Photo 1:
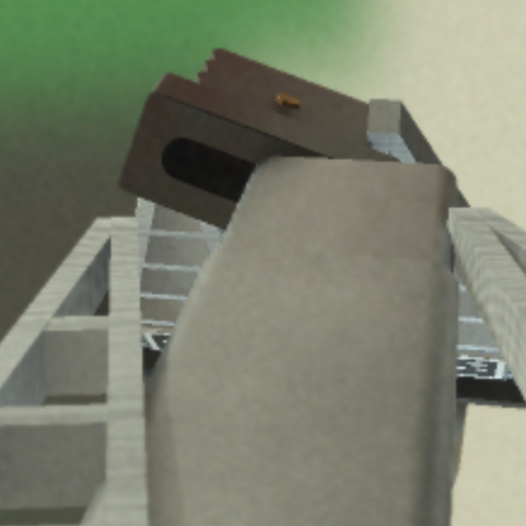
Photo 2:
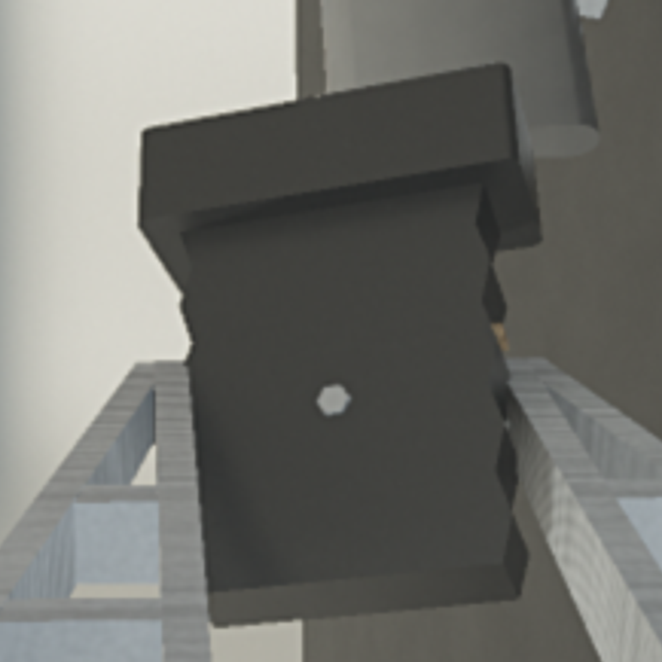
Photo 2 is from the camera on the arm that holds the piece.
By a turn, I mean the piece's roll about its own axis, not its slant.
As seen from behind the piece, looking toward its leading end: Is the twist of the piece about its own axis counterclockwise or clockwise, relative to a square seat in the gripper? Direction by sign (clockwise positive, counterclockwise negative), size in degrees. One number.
-19
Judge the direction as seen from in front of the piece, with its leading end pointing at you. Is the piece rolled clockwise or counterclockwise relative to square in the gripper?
clockwise
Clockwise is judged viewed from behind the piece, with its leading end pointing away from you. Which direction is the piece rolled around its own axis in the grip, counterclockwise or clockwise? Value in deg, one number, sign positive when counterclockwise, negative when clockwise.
19
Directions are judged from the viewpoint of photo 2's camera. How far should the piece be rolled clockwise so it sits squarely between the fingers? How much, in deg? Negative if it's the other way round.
19
